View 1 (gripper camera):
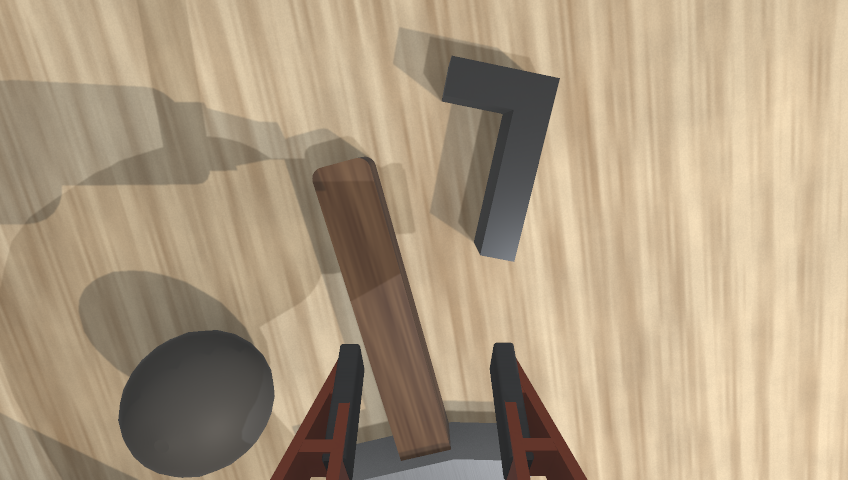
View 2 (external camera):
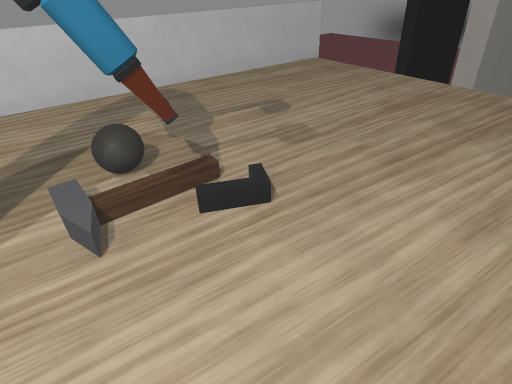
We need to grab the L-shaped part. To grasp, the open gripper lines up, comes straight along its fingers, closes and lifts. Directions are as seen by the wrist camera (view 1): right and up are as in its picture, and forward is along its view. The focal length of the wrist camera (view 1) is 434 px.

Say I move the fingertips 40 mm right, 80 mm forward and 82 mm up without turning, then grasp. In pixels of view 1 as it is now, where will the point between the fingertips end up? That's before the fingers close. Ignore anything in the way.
(510, 138)

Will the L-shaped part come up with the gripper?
Yes.
